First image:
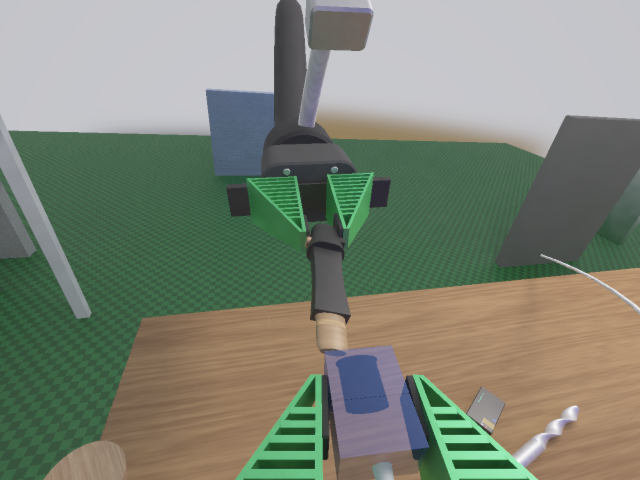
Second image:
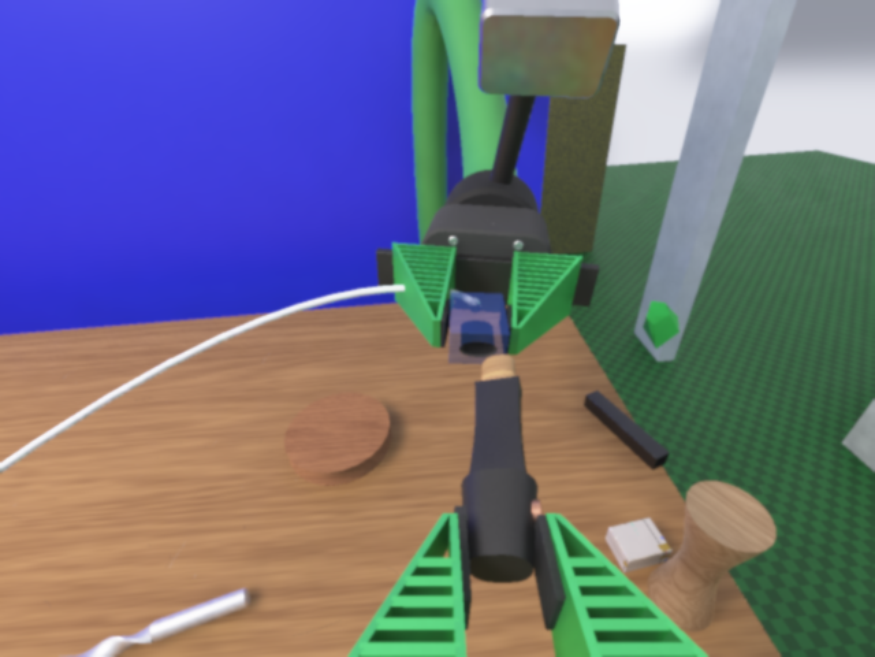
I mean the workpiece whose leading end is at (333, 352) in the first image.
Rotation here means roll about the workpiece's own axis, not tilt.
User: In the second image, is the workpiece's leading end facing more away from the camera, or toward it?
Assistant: Away
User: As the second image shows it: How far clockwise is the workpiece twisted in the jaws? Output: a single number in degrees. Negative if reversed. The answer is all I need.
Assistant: -15.9
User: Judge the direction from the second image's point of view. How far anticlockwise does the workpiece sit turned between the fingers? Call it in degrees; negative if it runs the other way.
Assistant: +15.9
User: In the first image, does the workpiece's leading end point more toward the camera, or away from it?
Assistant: Toward
